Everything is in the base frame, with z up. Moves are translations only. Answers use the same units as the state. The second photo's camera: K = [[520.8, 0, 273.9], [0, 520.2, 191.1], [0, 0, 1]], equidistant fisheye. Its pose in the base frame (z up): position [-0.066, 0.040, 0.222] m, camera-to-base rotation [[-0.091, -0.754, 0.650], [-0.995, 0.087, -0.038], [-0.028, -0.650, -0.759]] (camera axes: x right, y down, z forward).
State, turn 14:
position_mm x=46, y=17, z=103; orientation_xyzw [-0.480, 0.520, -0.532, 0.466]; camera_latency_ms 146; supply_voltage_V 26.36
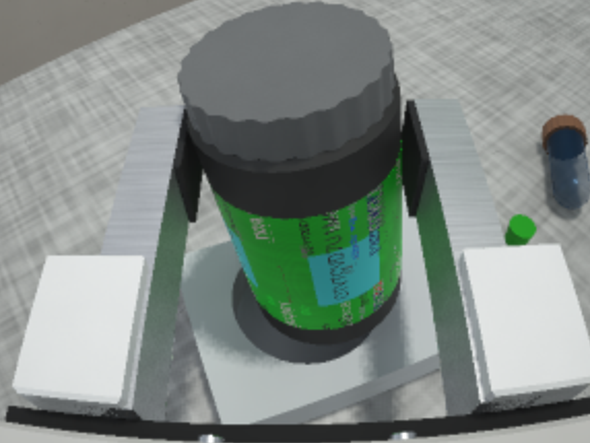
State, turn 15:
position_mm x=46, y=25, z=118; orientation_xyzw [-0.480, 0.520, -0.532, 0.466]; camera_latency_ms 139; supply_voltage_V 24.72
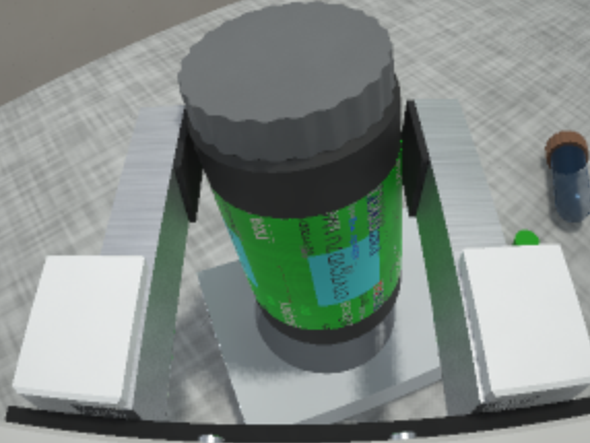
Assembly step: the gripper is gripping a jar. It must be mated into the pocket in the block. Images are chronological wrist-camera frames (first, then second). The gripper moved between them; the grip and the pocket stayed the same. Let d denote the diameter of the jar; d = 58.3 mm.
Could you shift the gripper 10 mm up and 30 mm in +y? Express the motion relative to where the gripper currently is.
x=0, y=30, z=10
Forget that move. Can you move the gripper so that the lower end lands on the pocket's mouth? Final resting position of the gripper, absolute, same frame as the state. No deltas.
x=44, y=25, z=99
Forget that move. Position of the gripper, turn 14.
x=46, y=17, z=103
